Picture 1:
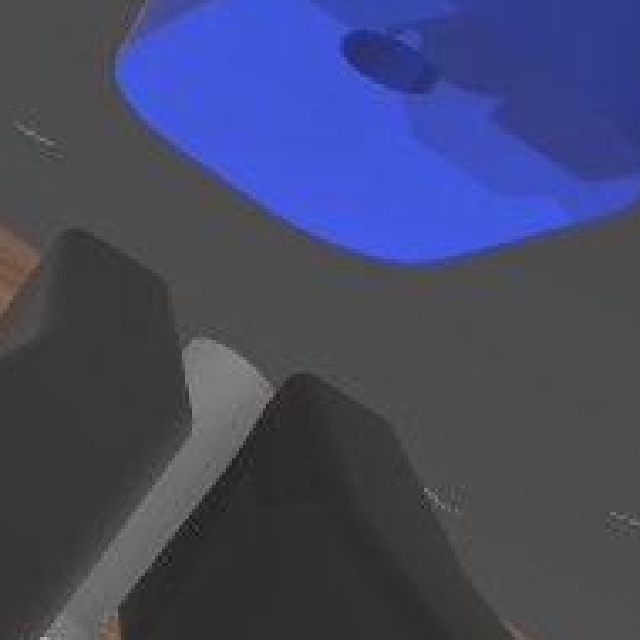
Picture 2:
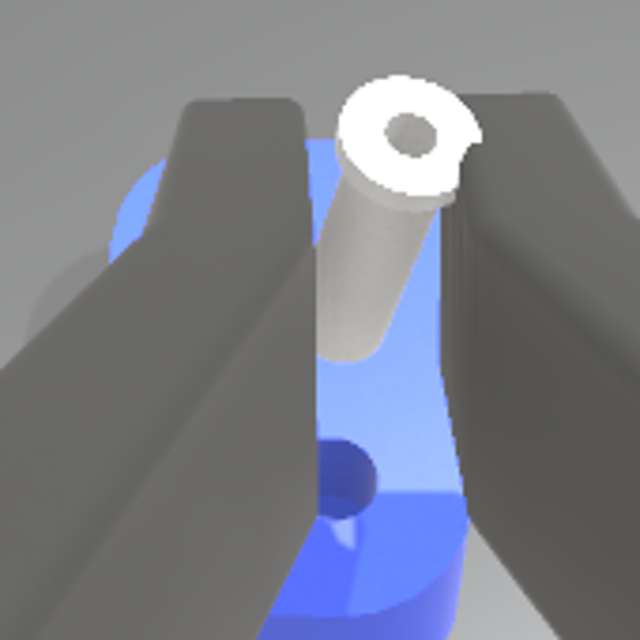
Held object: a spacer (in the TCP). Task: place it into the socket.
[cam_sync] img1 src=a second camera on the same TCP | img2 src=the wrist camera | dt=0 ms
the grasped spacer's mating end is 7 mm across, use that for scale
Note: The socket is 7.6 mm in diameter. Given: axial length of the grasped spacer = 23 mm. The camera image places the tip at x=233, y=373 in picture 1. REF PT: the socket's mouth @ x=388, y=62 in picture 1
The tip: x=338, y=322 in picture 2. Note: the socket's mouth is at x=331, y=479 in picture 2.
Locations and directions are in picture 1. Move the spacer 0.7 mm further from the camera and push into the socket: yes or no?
No. Tilt the spacer's back end 11° to the right and 2° further from the camera, pivoting on its tip. Then make that move, and slide it straight in.
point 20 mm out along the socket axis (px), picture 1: x=268, y=300
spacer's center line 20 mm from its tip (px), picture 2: x=399, y=164
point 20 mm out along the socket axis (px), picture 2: x=335, y=355
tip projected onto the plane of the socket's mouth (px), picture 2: x=333, y=486
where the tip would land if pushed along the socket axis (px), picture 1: x=392, y=59
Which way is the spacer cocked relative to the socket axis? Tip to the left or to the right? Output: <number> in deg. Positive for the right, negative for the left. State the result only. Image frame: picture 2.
-11
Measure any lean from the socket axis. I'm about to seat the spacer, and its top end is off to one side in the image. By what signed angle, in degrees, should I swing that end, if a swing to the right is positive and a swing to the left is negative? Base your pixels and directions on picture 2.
-11°
